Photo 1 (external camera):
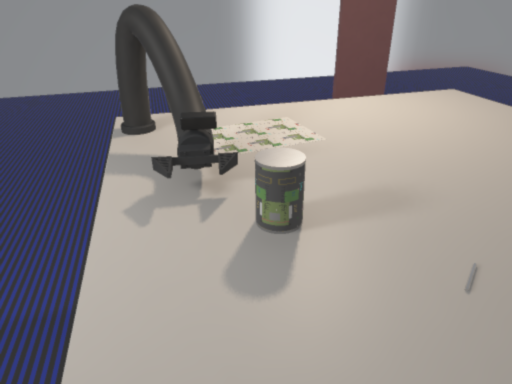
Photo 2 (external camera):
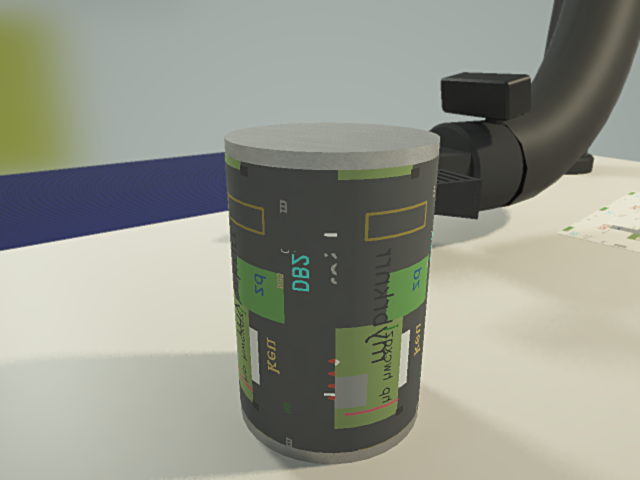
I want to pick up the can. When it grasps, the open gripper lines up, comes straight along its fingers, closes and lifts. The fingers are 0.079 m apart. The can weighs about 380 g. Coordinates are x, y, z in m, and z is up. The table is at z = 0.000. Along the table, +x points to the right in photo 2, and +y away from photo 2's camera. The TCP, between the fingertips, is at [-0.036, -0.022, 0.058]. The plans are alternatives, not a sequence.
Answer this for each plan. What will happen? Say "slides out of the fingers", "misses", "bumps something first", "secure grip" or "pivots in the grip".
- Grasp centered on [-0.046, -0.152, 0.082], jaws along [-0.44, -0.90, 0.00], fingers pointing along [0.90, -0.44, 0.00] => bumps something first
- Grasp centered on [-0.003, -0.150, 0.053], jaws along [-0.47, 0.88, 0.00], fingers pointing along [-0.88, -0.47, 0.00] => misses
